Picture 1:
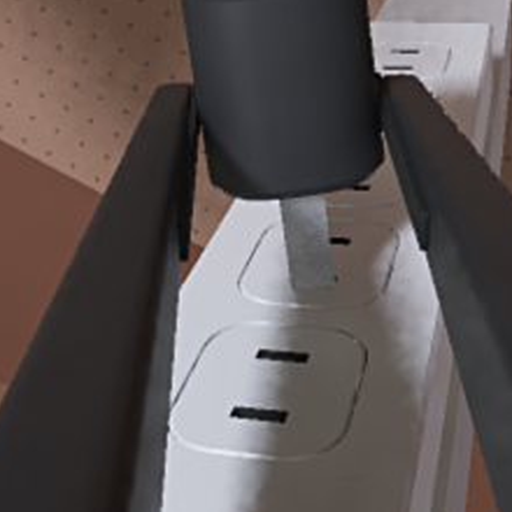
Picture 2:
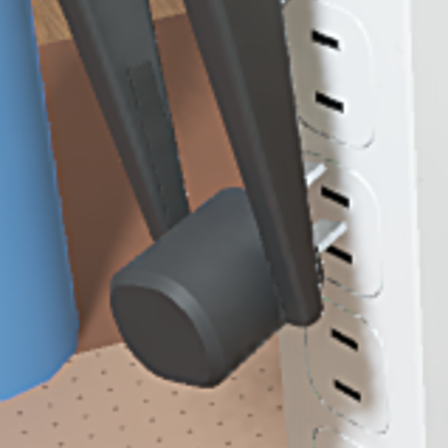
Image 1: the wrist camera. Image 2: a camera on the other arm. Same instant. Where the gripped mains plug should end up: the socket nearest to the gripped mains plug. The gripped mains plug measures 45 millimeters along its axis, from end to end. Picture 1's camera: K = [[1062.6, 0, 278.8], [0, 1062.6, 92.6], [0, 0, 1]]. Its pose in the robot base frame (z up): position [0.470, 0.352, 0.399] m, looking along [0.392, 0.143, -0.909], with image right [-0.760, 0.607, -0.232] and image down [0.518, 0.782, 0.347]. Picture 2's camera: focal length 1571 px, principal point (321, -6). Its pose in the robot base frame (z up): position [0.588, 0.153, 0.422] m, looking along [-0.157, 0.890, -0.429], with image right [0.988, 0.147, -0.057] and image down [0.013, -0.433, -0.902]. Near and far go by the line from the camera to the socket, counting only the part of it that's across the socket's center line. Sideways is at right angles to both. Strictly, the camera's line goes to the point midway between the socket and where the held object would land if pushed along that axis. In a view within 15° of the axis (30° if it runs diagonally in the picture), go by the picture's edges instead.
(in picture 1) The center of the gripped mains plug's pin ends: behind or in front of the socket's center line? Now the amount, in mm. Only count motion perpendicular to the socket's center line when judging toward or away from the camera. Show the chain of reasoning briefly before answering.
Picture 1: tip at (311, 270), socket at (321, 259)
Picture 2: tip at (323, 194), socket at (336, 225)
Let g be the gap along the axis, d the offset away from picture 1's camera, and s the offset to the right in picture 1
s ≈ -1.6 mm
In picture 1 it looks -1.6 mm out along the axis: 0.87 g + 0.49 d = -1.6
In picture 2 it looks -6.2 mm across the axis (down is positive): 0.86 d - 0.5 s = -6.2
Solving: g = 2.7 mm, d = -8.1 mm
Final answer: 8.1 mm in front
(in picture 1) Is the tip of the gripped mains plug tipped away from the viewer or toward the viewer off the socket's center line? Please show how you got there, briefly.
If it were straight, the gripped mains plug would be seen about 60° from end-on
It's seen about 66° from end-on
Its rear end leans 66 - 60 = 6° away from the viewer, so its tip points toward the viewer
Final answer: toward
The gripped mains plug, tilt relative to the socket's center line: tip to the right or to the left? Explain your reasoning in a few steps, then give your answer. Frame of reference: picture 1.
Tip at (311, 270)
30 mm back along its center line: (285, 77)
If it were straight, that would be at (302, 82)
The difference has a component of 17.4 px to the left
At about 7.06 px/mm, that's 17.4 / 7.06 = 2.5 mm
Its rear end leans asin(2.5 / 30) = 5° that way, so its tip points to the right
Final answer: right
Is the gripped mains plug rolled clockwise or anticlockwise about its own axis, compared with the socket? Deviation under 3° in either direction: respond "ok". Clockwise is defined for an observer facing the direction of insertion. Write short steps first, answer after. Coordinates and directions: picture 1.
Across its tip, its midline runs from (290, 273) to (332, 267)
Matched to the socket, that would run from (291, 270) to (331, 269)
So it's rolled about 15° anticlockwise
Final answer: anticlockwise
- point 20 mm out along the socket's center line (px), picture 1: (316, 142)
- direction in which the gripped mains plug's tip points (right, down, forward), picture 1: [0.13, 0.96, 0.25]
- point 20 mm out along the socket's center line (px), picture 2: (261, 273)
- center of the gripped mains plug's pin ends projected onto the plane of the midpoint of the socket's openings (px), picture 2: (333, 187)
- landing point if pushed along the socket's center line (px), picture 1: (312, 286)
